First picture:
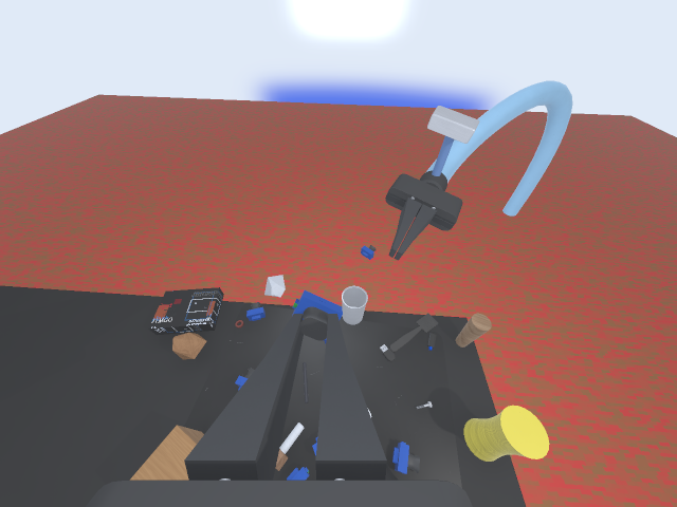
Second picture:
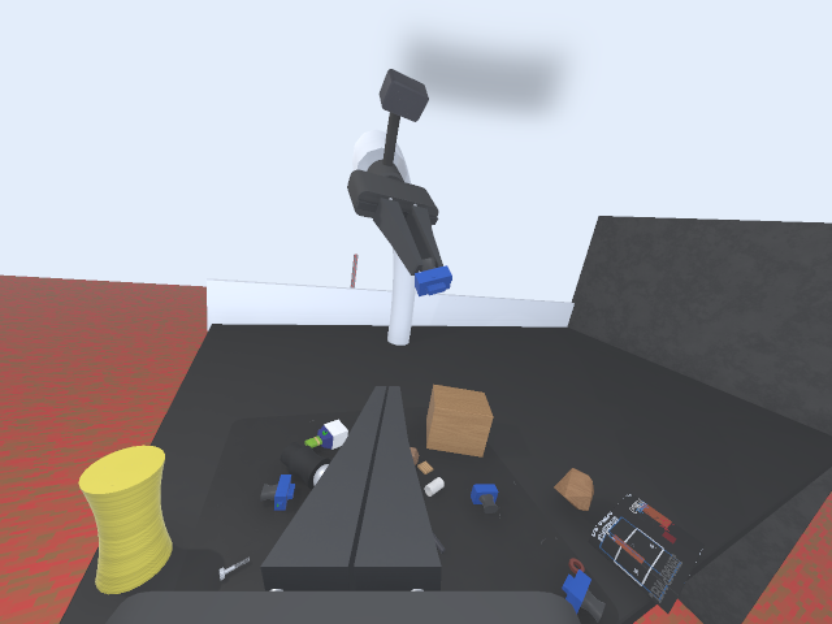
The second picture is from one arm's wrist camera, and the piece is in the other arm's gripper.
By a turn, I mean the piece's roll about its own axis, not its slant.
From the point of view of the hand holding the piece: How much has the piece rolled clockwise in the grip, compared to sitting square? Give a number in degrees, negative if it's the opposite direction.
26
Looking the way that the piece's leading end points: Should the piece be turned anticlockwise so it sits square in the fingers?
yes
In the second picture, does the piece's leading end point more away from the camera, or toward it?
toward
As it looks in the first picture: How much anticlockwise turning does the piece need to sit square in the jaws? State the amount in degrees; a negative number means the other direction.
26
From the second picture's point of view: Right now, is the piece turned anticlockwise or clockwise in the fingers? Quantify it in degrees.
anticlockwise, 26 degrees
